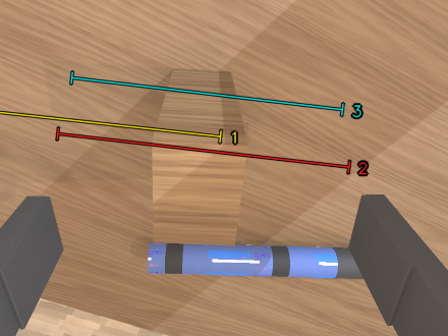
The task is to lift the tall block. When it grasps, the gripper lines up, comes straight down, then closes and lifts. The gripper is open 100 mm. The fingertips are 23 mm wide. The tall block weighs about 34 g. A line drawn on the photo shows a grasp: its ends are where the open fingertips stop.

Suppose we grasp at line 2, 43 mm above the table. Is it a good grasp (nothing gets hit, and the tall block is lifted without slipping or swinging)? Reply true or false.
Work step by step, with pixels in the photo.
Open fingertips: [57, 133] and [349, 167]
Way in: clear.
The fingers overlap it by 25 mm from their tips.
Width at the pads: 24 mm
Once gripped, the pads press on it head-on.
Weight: about 34 g
Center of mass: [199, 141], 2 mm horizontally from the middle of where it's gripped
The pads can hold that.
Answer: true
